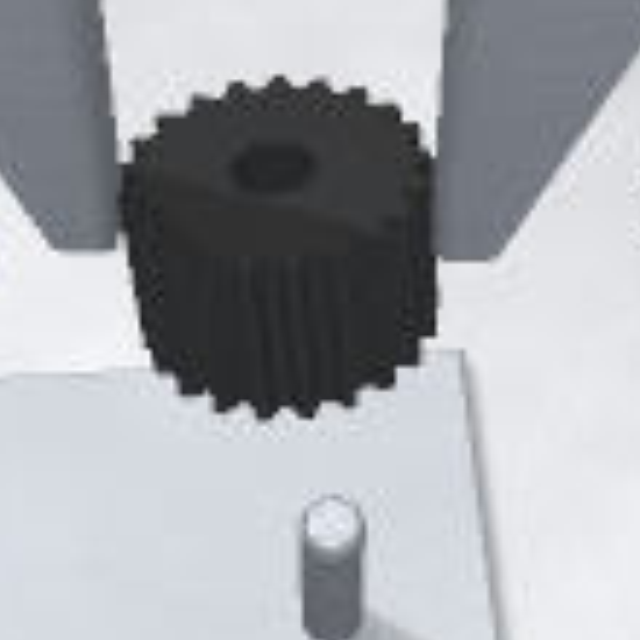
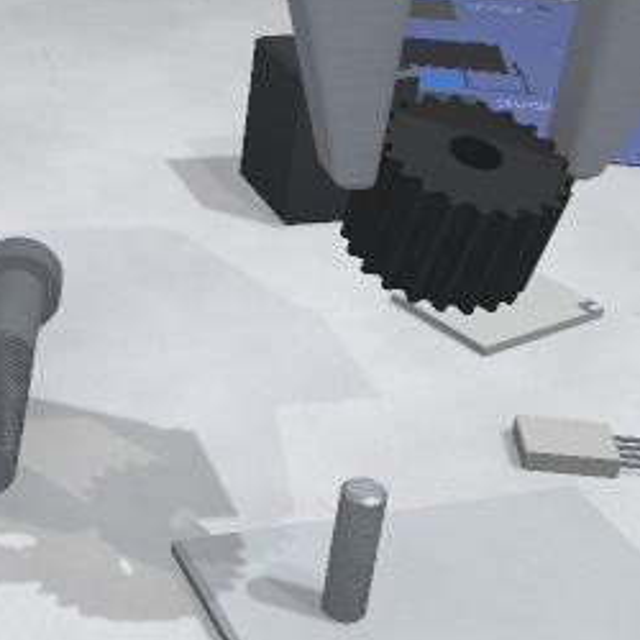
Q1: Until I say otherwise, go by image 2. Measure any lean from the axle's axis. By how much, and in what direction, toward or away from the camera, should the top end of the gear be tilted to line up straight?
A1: 10.9° away from the camera
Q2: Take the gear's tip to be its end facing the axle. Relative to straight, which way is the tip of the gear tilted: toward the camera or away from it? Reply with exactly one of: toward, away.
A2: away
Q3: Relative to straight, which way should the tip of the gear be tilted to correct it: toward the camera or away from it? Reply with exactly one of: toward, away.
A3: toward
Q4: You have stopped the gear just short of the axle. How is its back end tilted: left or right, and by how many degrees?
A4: Right, 10.5°
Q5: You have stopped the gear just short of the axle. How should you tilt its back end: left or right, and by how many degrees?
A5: Left, 10.5°
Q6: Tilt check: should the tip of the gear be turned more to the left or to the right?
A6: right
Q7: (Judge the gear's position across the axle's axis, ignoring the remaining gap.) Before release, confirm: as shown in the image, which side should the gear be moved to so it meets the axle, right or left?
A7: Left
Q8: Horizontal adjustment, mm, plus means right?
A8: -3.0 mm
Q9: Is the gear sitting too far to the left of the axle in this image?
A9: No
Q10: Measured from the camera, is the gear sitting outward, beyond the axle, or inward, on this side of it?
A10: Outward
